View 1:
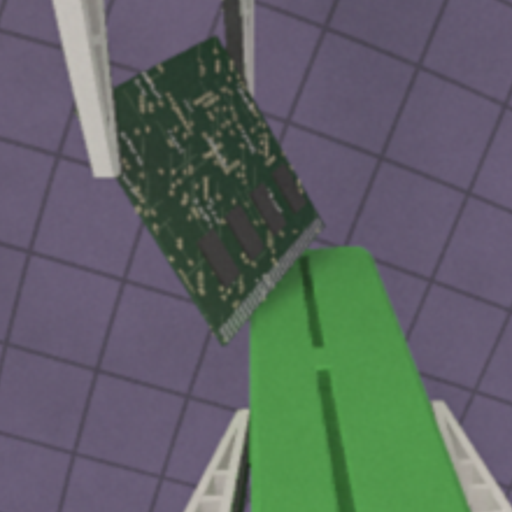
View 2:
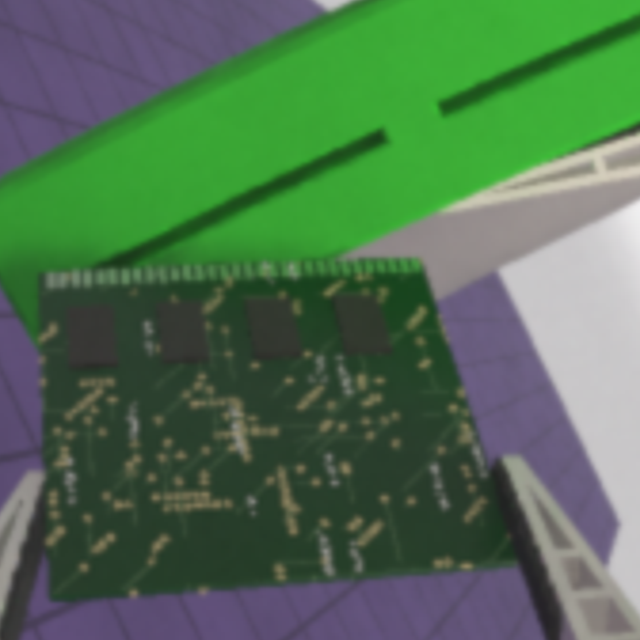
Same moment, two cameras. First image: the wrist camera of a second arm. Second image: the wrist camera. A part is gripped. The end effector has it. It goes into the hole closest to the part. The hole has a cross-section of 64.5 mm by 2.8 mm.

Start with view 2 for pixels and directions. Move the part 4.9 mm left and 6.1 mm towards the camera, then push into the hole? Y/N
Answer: No. Swing the part's tail end 10° left and 24° towards the camera, pivoting on its leading end. Roll it 28° counterclockwise, as seen from its tail end. Then make that move, and slide it straight in.
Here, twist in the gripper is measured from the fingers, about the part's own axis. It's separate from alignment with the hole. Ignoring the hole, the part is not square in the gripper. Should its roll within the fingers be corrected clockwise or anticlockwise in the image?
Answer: Anticlockwise
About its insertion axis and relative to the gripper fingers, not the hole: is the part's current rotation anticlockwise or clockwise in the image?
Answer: clockwise
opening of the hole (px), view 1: (309, 293)
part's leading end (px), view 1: (279, 279)
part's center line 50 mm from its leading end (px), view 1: (181, 114)
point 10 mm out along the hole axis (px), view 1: (308, 258)
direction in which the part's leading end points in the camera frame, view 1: [0.46, 0.77, 0.44]
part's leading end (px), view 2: (232, 265)
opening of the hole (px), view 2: (207, 219)
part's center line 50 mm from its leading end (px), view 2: (274, 500)
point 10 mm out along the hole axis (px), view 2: (205, 235)
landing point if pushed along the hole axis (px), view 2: (232, 258)
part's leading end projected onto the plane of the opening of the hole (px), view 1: (280, 296)
